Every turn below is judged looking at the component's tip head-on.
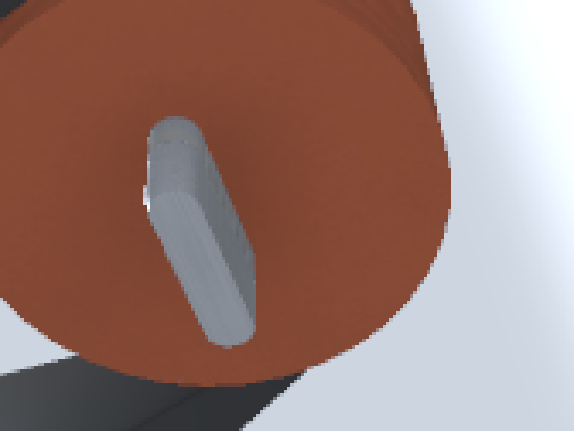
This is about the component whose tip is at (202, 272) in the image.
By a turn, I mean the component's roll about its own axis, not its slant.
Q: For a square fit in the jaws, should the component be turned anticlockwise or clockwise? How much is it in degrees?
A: 14 deg anticlockwise
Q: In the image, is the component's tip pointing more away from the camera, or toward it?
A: toward
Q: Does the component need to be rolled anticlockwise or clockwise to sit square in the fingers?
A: anticlockwise
